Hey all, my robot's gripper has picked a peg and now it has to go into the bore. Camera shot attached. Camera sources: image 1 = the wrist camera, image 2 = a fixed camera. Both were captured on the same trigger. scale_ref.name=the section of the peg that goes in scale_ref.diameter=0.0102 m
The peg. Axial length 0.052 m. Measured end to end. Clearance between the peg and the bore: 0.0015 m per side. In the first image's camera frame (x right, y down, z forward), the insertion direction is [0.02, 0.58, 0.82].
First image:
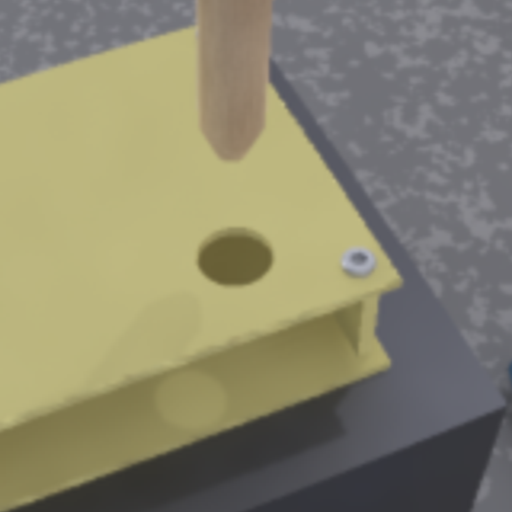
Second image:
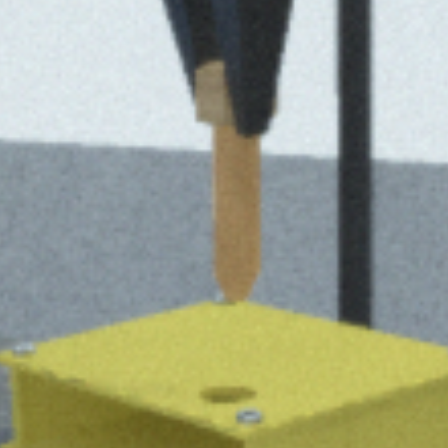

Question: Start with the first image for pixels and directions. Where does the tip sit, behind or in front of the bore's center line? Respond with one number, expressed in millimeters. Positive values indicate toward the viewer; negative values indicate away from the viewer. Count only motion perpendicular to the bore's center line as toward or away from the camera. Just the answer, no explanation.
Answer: -2.6

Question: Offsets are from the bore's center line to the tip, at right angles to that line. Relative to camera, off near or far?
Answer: Far

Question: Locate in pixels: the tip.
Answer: [231, 150]

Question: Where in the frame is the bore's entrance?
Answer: [235, 256]

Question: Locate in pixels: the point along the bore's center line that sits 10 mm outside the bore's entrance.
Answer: [233, 216]

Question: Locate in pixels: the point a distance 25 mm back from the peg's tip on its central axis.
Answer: [234, 21]

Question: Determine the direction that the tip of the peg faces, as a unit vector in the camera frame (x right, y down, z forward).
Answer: [-0.04, 0.58, 0.82]

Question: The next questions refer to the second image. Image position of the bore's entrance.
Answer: [226, 394]

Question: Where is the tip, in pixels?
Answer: [236, 297]

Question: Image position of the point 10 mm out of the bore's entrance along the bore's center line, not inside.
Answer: [226, 351]

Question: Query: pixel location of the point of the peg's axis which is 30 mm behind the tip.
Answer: [236, 165]

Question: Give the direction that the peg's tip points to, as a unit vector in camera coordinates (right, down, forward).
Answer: [0.06, 0.94, 0.33]

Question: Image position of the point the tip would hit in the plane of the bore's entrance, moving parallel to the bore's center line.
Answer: [237, 393]

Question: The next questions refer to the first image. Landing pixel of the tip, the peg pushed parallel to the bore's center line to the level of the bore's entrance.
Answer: [235, 244]

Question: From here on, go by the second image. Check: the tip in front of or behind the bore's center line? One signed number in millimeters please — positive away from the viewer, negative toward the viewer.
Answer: 0.8

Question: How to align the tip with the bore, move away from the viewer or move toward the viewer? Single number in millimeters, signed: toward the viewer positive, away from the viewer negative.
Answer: 0.8
